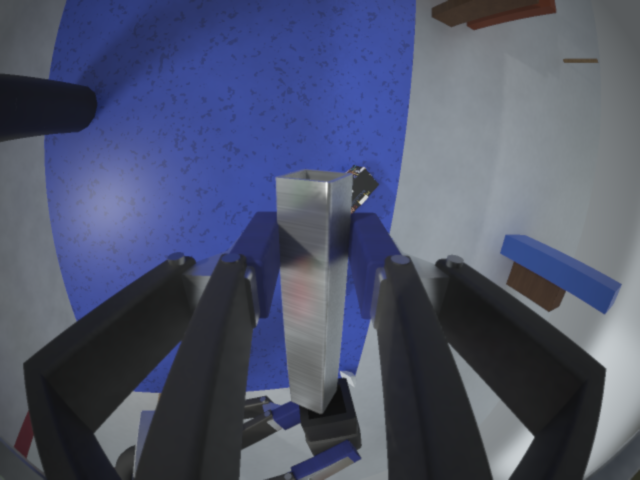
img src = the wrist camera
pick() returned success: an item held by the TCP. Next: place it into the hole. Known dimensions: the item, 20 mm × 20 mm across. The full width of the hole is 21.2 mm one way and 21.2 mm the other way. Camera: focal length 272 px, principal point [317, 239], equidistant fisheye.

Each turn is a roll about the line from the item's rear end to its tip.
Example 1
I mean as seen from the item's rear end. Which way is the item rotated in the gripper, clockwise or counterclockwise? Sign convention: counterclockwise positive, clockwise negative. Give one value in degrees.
-27

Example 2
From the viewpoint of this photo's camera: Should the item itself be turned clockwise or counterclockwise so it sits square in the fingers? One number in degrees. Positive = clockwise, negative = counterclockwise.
-27

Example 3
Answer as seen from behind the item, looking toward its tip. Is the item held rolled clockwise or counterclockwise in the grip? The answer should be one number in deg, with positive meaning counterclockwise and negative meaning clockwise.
-27
